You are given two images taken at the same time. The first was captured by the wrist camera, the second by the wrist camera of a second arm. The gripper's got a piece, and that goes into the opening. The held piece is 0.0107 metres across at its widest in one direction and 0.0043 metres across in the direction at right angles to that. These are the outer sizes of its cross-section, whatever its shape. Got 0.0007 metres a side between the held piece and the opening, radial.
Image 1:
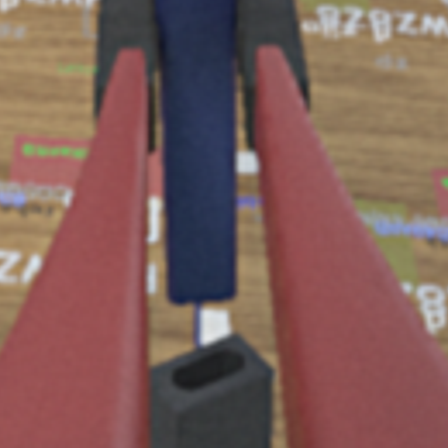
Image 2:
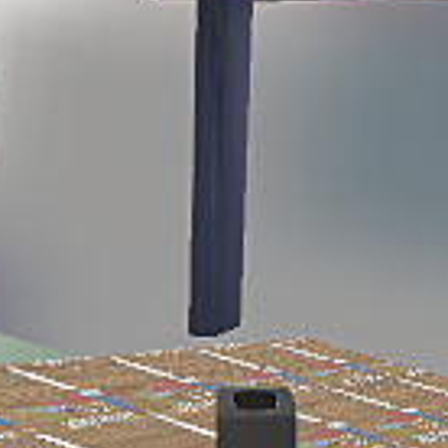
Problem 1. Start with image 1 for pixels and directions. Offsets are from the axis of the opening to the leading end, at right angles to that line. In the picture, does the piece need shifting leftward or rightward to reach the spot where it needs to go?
It needs shifting rightward.
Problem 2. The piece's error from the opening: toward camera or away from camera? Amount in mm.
Away from camera, 6 mm.
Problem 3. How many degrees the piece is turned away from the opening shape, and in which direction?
26° clockwise
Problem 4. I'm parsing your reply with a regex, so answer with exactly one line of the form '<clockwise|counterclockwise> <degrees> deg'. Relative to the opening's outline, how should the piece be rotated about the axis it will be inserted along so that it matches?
counterclockwise 26 deg
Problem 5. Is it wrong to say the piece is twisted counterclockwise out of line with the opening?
Yes
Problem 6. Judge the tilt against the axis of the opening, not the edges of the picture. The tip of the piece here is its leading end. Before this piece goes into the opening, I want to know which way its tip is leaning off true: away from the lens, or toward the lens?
Away from the lens
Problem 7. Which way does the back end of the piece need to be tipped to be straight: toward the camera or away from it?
The back end needs to be tipped away from the camera.
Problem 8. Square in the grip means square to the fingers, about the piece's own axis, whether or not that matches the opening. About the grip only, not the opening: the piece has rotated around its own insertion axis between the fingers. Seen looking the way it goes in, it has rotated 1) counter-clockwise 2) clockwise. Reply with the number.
1
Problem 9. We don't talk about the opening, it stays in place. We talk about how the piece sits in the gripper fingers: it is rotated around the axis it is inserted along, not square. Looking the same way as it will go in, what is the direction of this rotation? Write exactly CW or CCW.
CCW
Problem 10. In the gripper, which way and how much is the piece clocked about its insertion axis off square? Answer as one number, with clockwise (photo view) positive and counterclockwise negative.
-6°
